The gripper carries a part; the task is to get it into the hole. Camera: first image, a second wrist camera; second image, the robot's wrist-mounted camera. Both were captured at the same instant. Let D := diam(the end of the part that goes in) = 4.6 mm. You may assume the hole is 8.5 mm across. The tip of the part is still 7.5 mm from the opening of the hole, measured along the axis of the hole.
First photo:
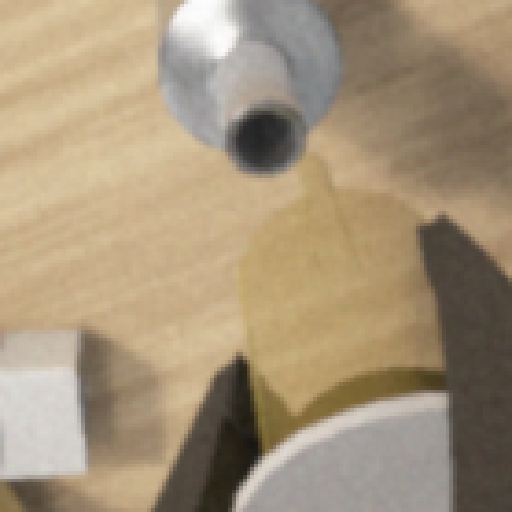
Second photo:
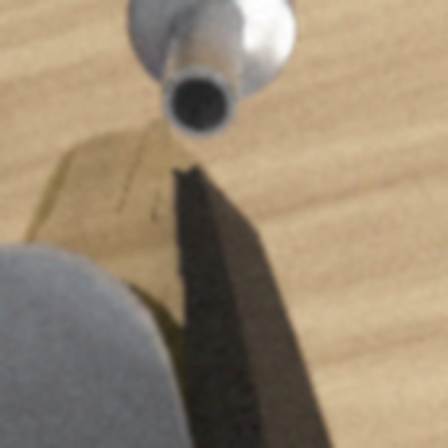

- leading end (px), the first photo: [310, 164]
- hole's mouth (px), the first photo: [266, 141]
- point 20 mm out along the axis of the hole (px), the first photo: [281, 213]
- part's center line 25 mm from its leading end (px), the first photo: [341, 281]
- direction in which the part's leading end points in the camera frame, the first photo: [-0.14, -0.62, 0.77]
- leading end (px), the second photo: [159, 130]
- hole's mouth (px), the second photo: [198, 104]
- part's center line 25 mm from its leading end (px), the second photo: [133, 227]
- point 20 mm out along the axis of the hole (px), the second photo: [187, 186]
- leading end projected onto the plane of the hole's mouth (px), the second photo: [164, 102]
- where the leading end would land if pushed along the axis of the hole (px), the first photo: [303, 139]
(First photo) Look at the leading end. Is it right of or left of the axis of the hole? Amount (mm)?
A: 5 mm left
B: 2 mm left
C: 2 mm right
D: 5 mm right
D
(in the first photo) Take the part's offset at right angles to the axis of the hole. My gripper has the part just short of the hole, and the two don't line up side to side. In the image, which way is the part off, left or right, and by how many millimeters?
Right, 5 mm
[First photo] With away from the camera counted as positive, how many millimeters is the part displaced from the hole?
1 mm
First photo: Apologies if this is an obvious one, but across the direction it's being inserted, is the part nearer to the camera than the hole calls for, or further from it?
further
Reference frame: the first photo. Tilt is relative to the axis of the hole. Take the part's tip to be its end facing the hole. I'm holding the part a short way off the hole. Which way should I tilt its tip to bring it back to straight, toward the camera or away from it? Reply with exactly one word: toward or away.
away
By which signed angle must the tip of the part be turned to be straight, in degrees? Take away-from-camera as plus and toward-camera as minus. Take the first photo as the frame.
+5°
